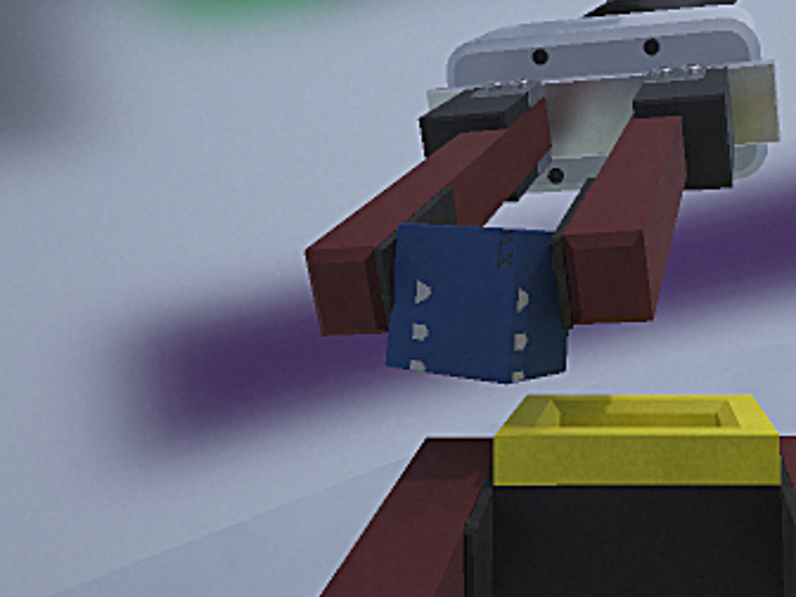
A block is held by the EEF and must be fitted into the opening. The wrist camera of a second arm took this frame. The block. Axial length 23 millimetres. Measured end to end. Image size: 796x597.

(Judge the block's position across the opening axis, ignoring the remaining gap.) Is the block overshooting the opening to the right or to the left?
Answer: left
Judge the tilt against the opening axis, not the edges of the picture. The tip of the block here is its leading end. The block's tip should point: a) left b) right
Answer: b
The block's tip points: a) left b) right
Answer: a
